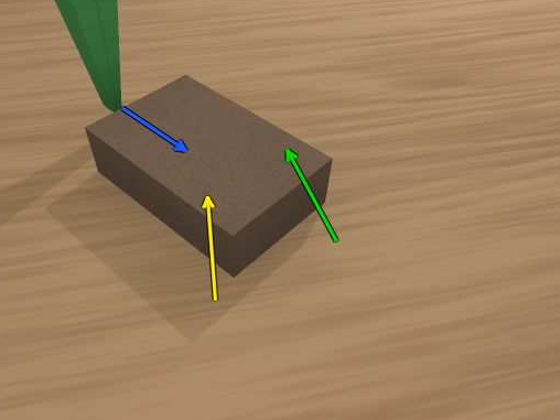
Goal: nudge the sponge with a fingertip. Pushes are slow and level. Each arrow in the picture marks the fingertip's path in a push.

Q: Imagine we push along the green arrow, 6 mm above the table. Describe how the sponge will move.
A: It slides, and turns counterclockwise by about 35° (seen from above).

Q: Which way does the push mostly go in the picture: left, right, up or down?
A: up

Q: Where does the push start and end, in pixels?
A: From [336, 240] to [287, 150]
